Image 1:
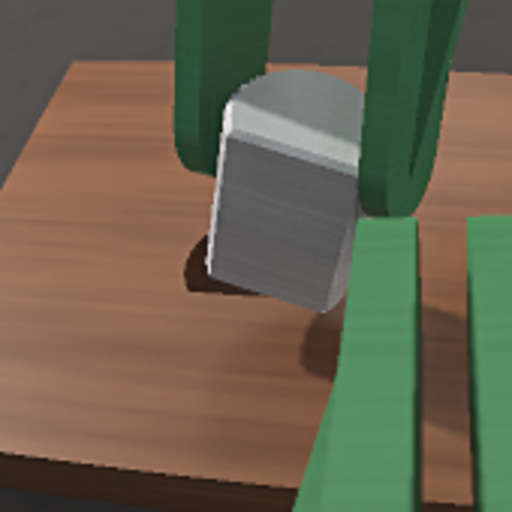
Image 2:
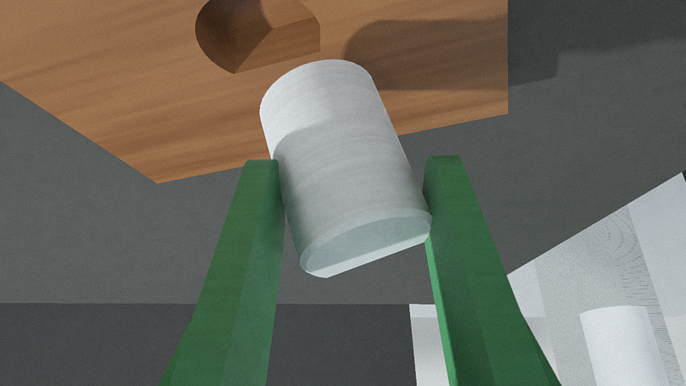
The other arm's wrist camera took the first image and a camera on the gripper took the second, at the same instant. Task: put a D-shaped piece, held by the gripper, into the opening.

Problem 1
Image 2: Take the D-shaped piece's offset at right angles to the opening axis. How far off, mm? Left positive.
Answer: -13 mm

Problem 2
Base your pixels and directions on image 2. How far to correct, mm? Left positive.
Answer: 13 mm

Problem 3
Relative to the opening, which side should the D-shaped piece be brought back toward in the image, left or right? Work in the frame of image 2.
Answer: Left

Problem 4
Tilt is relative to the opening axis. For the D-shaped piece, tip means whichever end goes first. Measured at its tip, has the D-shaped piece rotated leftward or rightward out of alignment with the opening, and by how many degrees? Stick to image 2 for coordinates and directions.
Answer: Leftward, 14°

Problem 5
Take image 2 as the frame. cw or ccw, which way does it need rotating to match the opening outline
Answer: ccw

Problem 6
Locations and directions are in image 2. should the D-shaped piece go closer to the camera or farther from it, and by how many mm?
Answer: closer to the camera, 6 mm

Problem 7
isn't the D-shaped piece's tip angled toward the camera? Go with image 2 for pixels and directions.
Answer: no
